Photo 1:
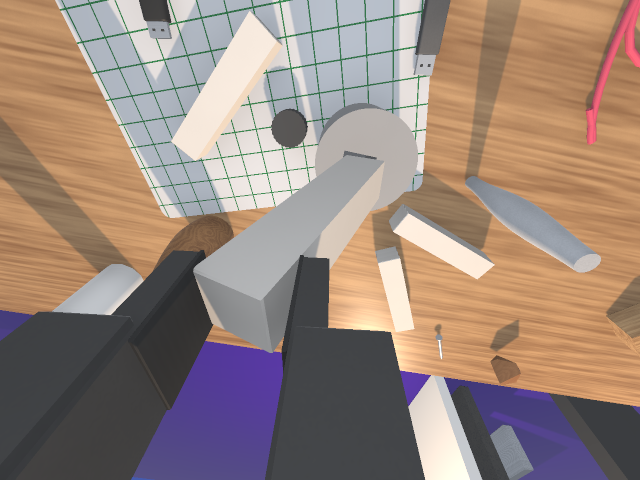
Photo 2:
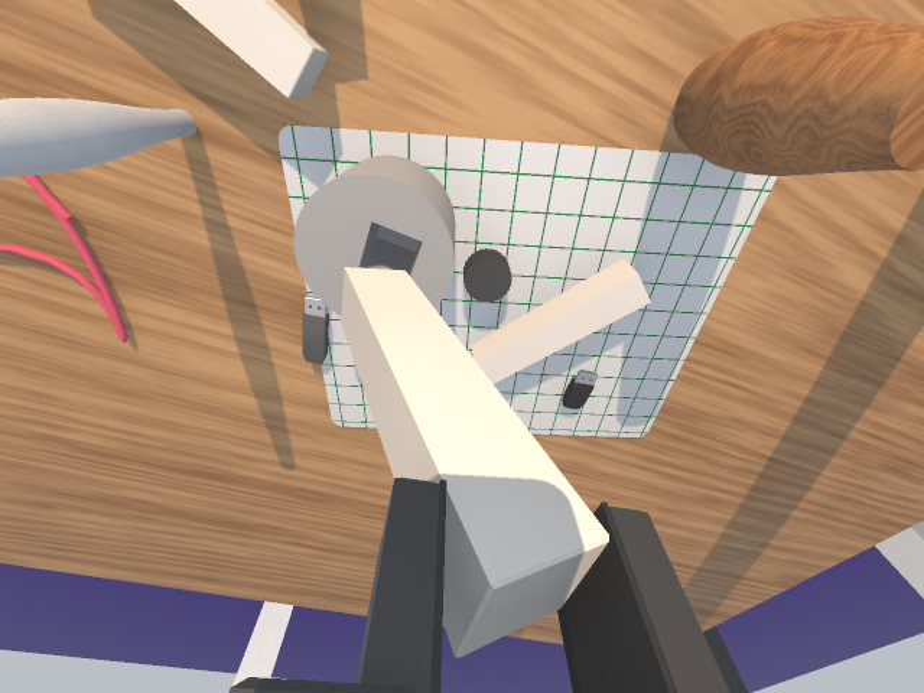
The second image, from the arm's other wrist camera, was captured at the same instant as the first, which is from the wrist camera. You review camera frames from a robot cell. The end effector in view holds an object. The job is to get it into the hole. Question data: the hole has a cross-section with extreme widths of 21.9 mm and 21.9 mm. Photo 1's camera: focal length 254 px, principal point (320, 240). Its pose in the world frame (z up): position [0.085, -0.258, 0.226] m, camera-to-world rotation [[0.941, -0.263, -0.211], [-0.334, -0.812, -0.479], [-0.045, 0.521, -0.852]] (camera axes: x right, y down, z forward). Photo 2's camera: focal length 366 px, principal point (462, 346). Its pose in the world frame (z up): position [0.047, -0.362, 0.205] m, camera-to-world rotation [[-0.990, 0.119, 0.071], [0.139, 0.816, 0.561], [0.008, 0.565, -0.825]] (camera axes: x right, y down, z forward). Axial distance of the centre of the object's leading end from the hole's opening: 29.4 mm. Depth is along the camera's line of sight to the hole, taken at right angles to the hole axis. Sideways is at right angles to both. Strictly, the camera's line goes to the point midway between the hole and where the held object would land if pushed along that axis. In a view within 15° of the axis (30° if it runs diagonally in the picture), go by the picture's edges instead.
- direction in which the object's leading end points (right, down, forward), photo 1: [0.44, -0.51, 0.74]

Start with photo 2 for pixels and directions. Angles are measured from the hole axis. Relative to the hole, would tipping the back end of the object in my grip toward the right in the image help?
No

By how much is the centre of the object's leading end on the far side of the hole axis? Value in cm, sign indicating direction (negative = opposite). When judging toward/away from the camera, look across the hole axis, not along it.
0.5

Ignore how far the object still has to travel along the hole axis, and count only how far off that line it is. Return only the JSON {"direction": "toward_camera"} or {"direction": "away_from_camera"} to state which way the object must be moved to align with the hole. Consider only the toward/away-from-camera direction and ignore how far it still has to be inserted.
{"direction": "toward_camera"}
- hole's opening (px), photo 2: (390, 255)

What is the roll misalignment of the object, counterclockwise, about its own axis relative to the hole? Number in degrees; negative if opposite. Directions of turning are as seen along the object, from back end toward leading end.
9.4

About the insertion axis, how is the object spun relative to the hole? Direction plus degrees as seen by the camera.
CCW 9.4°
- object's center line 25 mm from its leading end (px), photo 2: (390, 330)
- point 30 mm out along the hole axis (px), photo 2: (377, 285)
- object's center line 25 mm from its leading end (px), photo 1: (347, 193)
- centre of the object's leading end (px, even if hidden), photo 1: (363, 176)
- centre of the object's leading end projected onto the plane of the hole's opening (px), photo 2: (385, 265)
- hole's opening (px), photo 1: (356, 170)
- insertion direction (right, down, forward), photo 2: [-0.01, -0.57, 0.83]

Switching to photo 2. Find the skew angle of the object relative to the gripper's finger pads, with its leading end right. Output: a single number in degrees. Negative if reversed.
-23.4
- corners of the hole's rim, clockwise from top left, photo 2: (371, 221), (422, 241), (406, 286), (358, 268)
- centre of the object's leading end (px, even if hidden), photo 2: (372, 296)
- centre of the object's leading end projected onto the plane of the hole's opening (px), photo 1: (358, 163)
